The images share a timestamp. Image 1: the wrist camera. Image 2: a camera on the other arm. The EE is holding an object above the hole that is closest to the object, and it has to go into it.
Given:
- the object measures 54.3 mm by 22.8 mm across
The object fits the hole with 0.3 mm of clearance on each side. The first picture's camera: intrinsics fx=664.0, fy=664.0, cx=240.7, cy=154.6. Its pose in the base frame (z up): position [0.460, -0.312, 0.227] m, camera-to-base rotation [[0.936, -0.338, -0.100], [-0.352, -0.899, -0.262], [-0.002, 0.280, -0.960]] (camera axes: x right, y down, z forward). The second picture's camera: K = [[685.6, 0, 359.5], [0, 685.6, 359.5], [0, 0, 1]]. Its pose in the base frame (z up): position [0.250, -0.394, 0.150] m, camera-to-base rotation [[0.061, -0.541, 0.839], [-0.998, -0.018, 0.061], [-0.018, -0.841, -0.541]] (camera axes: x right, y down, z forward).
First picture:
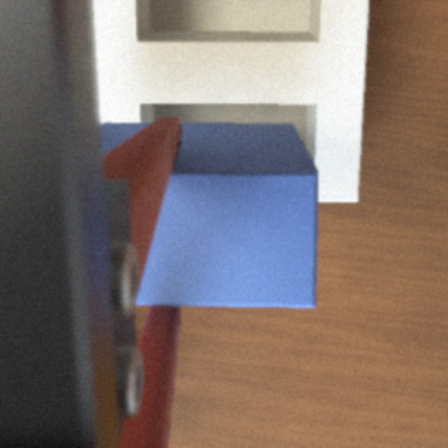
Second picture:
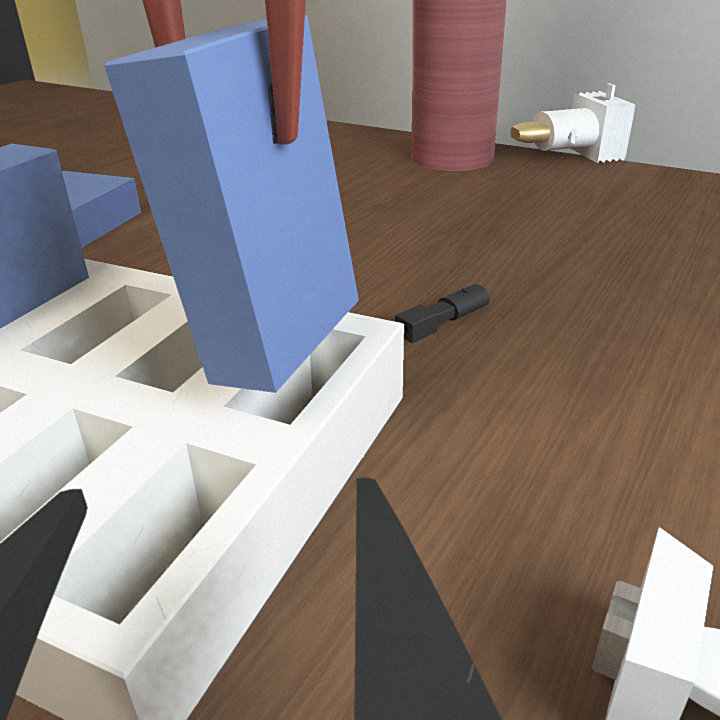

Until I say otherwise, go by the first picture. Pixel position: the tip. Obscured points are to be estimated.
(198, 161)
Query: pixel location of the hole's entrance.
(228, 140)
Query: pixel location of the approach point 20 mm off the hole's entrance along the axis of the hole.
(227, 158)
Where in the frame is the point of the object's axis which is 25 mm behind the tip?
(189, 175)
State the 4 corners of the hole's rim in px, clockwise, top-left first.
(139, 103), (317, 103), (315, 176), (142, 175)
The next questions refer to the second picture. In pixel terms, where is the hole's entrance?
(299, 368)
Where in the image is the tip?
(289, 341)
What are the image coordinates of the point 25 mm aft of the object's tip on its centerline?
(271, 266)
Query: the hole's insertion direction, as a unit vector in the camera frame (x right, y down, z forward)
[0.02, 0.84, 0.54]
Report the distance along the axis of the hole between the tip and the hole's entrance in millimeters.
15.8 mm
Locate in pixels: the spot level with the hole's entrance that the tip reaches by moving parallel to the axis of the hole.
(293, 383)
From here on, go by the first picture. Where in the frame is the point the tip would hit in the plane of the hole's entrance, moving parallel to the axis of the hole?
(201, 146)
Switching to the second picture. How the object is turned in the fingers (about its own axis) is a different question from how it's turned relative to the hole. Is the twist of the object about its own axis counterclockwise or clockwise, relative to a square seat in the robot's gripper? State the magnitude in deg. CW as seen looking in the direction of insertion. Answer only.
0°
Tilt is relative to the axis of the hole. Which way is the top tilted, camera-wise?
Away from the camera.
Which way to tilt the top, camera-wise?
Toward the camera.
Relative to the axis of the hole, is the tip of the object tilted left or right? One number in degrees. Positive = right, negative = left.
+8
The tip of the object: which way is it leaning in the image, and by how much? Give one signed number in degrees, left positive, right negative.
-8°
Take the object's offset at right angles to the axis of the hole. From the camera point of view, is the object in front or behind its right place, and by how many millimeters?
In front, 8.2 mm
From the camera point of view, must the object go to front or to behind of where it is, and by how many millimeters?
To behind, 8.2 mm
